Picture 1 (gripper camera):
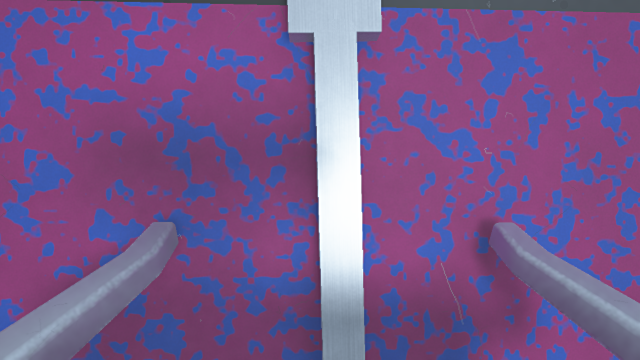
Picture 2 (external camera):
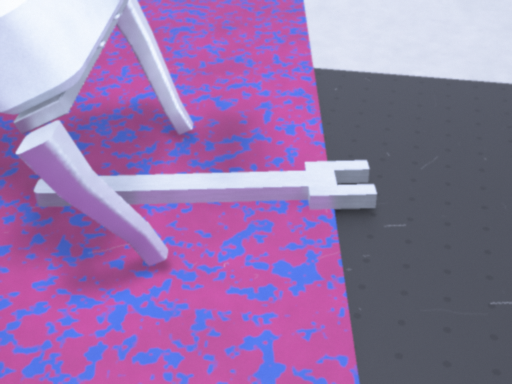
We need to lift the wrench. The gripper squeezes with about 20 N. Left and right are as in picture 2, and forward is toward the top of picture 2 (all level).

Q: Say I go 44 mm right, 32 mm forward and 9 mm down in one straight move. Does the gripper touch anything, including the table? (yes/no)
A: yes
